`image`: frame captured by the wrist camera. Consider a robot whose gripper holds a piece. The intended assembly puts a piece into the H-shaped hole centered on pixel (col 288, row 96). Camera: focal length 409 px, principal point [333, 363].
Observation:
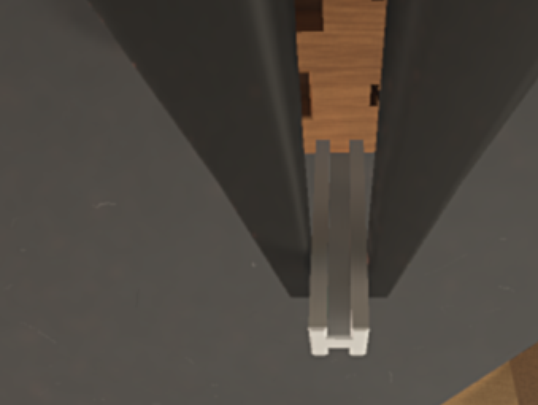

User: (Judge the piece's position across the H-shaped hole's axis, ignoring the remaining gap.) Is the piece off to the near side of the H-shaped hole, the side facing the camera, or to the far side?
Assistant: near
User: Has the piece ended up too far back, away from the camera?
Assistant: No
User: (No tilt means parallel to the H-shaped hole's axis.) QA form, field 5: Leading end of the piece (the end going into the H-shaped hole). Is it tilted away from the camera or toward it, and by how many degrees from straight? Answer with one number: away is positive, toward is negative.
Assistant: -2°
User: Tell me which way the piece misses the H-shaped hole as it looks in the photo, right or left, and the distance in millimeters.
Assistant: Right, 16.9 millimeters
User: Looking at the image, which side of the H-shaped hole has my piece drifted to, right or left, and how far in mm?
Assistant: Right, 16.9 mm
